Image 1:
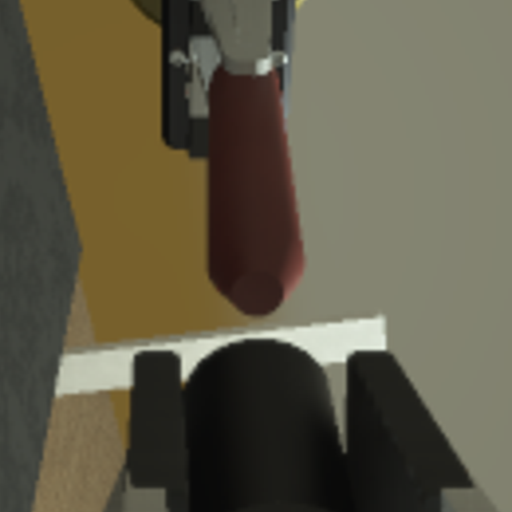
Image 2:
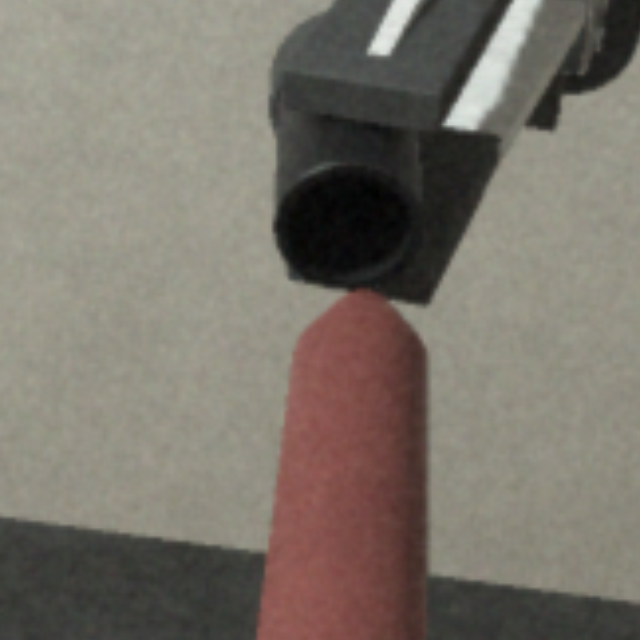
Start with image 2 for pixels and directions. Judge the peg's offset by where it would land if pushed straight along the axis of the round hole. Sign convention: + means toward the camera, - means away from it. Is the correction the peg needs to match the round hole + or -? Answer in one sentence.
The correction is -.

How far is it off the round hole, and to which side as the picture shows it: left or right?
1.7 mm to the right

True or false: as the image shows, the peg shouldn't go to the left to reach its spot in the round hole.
False

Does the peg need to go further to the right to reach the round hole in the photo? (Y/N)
N

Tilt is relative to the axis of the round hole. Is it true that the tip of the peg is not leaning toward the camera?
Yes

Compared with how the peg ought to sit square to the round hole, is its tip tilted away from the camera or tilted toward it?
Away from the camera

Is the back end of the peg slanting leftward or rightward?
It slants leftward.

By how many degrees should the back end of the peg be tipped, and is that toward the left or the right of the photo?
3°, toward the right.
